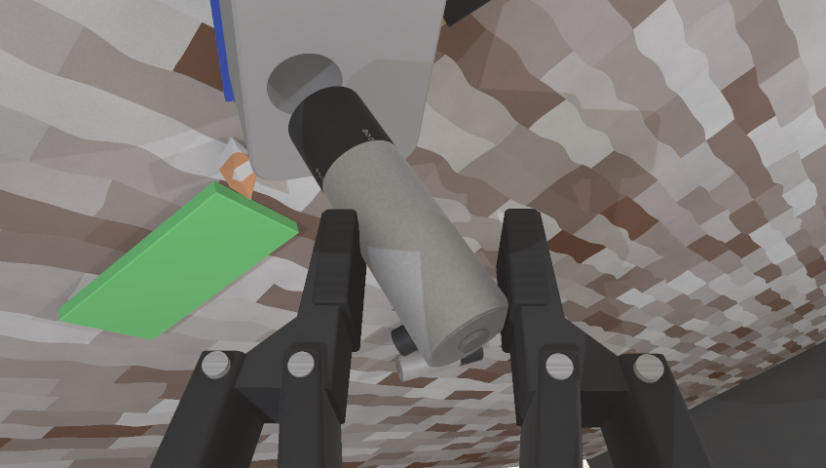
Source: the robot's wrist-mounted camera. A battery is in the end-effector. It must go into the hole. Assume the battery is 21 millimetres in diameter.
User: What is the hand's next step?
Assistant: Swing the battery's rear end 11° left and 3° toward the camera, pivoting on its tip. Move the battery 2.2 mm left and 2.6 mm away from the camera. Then slide it straight in.
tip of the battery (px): (325, 118)
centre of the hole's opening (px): (305, 86)
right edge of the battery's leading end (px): (360, 101)
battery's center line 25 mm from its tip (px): (370, 185)
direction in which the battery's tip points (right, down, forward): [-0.50, -0.73, 0.47]
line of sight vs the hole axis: 40°
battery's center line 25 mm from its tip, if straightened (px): (350, 189)
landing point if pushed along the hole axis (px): (310, 76)
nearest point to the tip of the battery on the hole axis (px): (320, 128)
